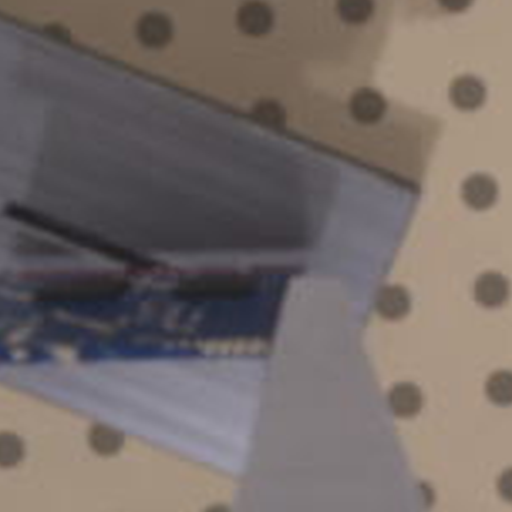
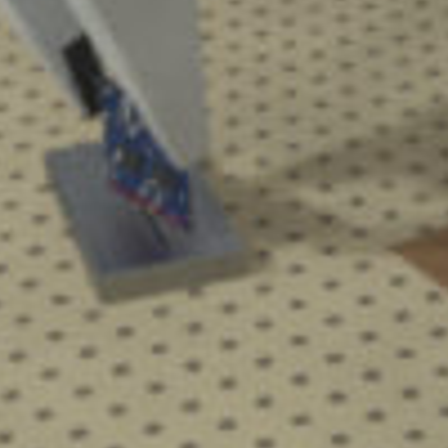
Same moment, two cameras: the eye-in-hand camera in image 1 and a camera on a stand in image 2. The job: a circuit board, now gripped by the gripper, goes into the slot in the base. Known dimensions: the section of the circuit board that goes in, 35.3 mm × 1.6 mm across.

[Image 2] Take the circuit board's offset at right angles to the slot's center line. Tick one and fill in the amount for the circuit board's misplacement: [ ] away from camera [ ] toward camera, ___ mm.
Toward camera, 1 mm

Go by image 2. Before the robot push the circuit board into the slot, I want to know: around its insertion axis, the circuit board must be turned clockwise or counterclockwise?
Clockwise
